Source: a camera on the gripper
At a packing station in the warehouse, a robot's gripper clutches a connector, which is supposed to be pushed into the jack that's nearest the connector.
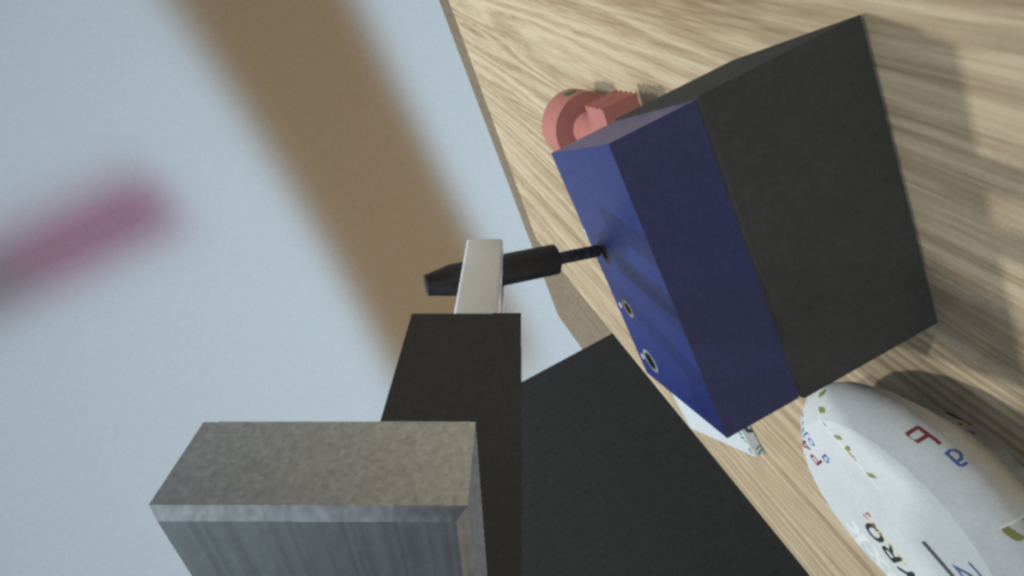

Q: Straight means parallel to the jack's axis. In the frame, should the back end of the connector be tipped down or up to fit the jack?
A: down

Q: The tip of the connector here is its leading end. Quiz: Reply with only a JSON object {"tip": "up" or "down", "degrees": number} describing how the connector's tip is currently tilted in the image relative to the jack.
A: {"tip": "down", "degrees": 15}

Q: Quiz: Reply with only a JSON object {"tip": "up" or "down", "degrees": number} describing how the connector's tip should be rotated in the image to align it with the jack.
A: {"tip": "up", "degrees": 15}

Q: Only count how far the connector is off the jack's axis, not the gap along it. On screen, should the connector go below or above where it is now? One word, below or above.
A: below

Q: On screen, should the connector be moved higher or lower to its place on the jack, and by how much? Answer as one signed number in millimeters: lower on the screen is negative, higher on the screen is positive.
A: -1.2 mm

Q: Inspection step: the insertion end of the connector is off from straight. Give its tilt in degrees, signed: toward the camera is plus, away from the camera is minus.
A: -13°
